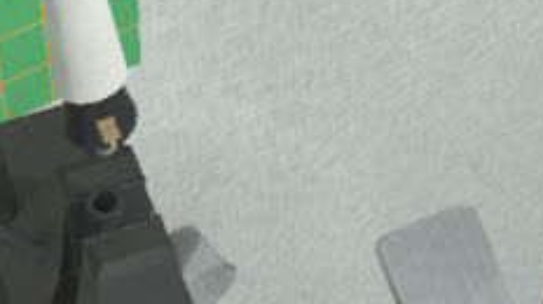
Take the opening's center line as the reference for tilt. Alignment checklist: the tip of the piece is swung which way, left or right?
right
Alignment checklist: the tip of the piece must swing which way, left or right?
left
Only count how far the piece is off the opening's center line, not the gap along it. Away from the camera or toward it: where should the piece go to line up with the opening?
Away from it
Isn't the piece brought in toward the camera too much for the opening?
Yes
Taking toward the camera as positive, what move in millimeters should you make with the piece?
-1.0 mm
